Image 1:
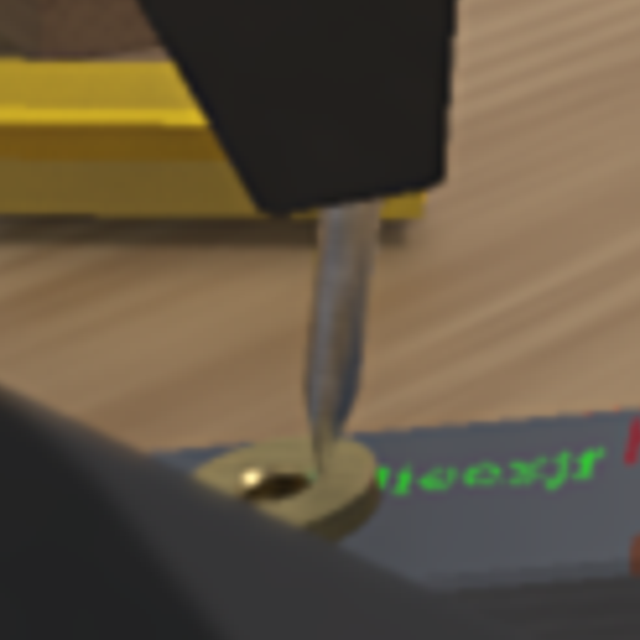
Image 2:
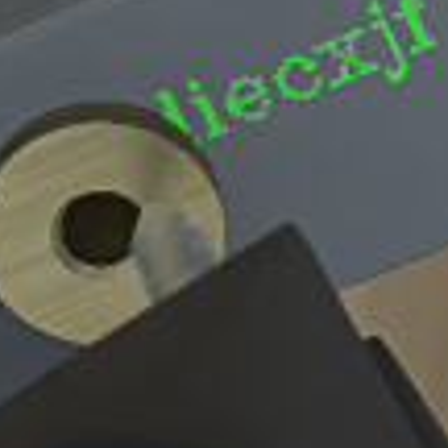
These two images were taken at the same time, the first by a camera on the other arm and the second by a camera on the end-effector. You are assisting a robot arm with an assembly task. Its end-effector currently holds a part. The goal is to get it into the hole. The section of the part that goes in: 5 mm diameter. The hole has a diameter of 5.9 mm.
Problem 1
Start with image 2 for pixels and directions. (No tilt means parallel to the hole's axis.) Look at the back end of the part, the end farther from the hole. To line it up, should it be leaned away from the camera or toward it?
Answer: Away
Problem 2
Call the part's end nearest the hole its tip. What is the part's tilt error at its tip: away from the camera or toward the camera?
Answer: The tip is off by 14° away from the camera.
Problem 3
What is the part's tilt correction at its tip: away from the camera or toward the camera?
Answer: The tip needs 14° toward the camera.
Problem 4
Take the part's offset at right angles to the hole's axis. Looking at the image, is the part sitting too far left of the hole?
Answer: No
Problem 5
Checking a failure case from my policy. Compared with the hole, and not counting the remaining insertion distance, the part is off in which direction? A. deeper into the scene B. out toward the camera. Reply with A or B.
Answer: B
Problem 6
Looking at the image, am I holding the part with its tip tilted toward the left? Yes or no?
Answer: Yes
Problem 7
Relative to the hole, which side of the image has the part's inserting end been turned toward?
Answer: Left
